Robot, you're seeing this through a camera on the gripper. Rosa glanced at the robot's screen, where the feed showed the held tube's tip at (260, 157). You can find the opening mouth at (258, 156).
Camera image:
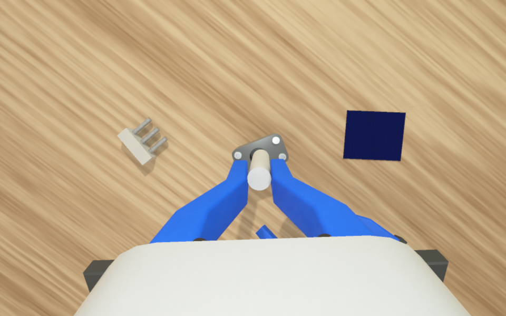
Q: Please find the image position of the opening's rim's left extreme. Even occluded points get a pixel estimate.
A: (249, 156)
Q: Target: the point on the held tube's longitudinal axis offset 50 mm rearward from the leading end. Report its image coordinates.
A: (259, 171)
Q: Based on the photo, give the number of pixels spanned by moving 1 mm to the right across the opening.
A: 1.1
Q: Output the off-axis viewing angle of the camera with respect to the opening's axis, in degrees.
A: 6°
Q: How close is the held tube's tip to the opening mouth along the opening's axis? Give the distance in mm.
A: Unclear when looking along the axis: roughly 9 to 33 mm. A side view would settle it.
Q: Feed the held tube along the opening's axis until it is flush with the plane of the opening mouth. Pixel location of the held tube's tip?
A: (260, 155)
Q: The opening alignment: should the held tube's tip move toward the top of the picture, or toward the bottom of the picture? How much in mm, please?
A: Down, 1 mm
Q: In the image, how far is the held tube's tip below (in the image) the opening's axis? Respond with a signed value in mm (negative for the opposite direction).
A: -1
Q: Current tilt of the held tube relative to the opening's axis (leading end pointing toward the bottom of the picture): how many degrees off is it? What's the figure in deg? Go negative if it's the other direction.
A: -4
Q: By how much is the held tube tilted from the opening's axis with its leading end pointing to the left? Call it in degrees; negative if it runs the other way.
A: -2
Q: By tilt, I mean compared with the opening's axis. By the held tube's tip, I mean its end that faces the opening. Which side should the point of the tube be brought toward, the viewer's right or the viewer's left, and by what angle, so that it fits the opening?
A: The viewer's left, 2°
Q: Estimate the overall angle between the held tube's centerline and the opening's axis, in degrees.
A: 4°
